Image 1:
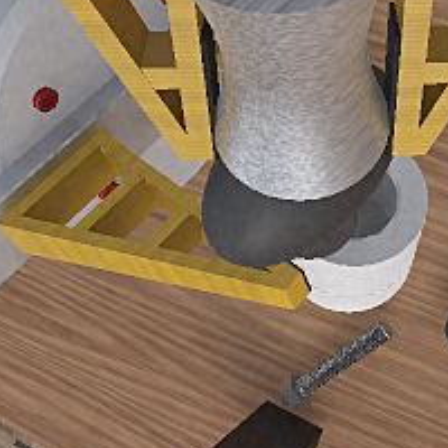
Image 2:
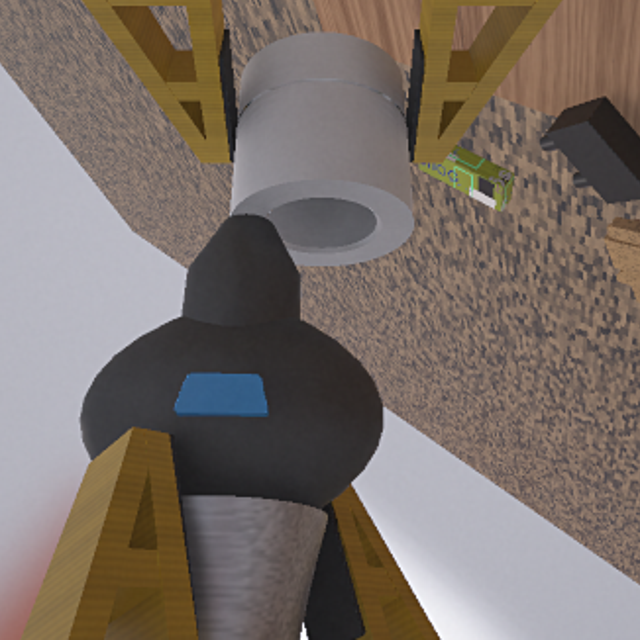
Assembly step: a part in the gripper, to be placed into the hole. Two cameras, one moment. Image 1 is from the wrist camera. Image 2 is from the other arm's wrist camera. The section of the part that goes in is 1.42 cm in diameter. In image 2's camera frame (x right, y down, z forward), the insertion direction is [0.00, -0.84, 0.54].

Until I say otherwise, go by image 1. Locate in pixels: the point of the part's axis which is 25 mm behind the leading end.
(304, 157)
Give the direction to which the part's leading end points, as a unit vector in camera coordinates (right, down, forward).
[0.04, 0.48, 0.87]
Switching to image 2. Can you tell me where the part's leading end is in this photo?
(248, 227)
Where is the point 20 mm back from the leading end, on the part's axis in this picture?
(236, 378)
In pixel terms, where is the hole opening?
(321, 227)
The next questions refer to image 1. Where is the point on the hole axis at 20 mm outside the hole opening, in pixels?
(359, 134)
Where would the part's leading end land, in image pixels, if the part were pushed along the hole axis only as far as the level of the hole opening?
(311, 235)
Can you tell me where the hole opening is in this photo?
(353, 195)
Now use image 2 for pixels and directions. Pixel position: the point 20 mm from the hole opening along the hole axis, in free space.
(321, 379)
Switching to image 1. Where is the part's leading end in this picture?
(311, 234)
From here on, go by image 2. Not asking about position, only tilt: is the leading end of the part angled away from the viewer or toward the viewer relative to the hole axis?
away
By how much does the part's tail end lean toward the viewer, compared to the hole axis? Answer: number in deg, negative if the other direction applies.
2
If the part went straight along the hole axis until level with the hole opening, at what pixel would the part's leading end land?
(248, 225)
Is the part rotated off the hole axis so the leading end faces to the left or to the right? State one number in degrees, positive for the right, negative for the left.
1
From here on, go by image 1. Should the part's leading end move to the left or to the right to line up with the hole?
right
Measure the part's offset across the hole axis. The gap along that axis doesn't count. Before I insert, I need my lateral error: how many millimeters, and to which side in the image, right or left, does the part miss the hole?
6 mm, left
